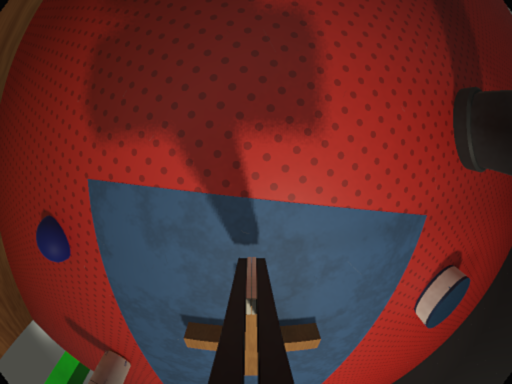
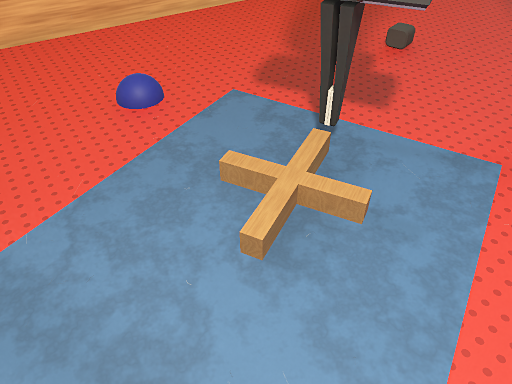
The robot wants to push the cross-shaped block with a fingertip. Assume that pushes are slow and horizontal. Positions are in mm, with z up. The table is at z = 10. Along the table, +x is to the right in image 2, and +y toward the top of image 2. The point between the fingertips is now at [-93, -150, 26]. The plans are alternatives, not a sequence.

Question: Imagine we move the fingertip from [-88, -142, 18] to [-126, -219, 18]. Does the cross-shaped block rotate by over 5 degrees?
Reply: No.

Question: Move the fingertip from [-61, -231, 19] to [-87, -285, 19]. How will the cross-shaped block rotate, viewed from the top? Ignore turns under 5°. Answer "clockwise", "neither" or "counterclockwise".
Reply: clockwise

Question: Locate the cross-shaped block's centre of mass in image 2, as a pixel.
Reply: [291, 184]

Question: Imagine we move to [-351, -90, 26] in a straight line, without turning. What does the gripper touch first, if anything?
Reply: Nothing

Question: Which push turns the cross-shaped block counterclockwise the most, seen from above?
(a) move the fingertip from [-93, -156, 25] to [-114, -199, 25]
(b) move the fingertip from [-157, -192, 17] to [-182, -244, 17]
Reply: (b)

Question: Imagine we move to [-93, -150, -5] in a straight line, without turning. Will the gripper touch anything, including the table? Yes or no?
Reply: Yes

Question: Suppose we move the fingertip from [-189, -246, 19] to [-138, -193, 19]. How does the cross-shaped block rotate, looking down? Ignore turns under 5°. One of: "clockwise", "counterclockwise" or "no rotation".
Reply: clockwise

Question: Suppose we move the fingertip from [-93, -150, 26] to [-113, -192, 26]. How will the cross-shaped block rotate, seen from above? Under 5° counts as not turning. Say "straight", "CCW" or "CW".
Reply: straight

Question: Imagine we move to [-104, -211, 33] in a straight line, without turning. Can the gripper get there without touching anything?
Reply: No

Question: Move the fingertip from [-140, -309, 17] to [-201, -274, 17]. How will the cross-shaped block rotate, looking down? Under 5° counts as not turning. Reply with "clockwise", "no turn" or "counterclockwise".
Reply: clockwise
